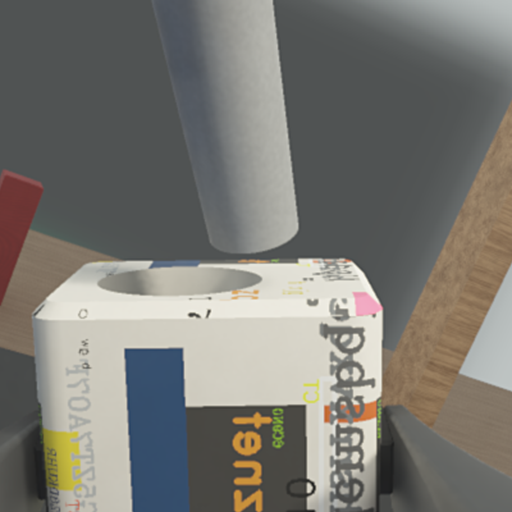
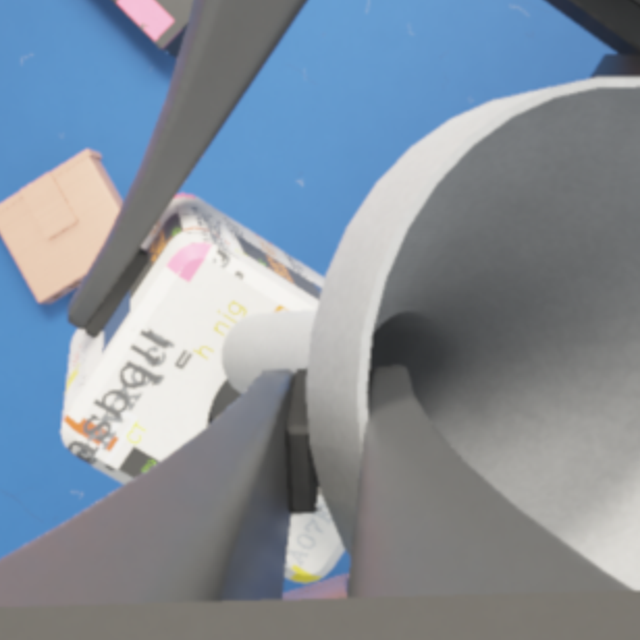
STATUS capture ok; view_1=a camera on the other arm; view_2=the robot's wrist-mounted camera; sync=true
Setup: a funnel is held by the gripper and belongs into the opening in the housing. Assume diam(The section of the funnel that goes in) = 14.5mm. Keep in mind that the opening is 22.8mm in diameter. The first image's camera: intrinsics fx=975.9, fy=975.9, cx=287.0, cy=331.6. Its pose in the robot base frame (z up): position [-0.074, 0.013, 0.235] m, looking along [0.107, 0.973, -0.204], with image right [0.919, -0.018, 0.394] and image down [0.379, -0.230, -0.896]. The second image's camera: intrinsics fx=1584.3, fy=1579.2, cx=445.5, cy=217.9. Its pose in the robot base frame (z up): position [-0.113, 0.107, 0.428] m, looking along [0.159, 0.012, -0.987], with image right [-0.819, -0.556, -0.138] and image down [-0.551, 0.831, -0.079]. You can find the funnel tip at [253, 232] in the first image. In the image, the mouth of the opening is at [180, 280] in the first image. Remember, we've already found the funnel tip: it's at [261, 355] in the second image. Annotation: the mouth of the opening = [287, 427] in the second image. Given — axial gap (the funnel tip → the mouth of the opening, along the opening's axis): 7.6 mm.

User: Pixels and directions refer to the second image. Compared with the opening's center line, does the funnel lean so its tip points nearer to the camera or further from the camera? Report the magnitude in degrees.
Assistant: Further, 4°
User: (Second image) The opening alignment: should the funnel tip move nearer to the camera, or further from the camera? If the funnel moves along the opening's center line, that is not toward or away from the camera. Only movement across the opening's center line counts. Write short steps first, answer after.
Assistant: The second image: tip at [261, 355], opening at [287, 427]
The first image: tip at [253, 232], opening at [180, 280]
Let g be the gap along the axis, d the offset away from the second image's camera, and s the offset to the right in the second image
s ≈ 0.3 mm
In the second image it looks -10.3 mm out along the axis: 0.3 g + 0.95 d = -10.3
In the first image it looks 5.9 mm out along the axis: 0.98 g + 0.12 d - 0.13 s = 5.9
Solving: g = 7.7 mm, d = -13.3 mm
So: Further
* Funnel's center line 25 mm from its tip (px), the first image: [219, 39]
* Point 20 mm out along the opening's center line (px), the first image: [175, 133]
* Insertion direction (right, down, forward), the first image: [0.01, 0.97, 0.23]
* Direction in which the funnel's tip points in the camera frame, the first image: [0.14, 0.84, 0.52]
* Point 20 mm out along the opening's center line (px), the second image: [304, 470]
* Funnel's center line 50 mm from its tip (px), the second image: [436, 370]
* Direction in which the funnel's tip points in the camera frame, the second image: [-0.48, 0.04, 0.88]
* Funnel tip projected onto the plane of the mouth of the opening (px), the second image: [256, 342]
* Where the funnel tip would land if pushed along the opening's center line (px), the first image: [254, 289]
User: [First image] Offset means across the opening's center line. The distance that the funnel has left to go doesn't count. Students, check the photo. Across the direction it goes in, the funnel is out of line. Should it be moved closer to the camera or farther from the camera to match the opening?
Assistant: Farther
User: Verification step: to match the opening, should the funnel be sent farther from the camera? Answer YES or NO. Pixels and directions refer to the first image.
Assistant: YES
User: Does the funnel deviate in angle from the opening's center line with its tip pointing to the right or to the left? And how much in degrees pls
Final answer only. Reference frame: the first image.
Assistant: Right, 9°
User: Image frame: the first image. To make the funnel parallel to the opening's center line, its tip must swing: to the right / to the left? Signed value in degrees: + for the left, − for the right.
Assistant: +9
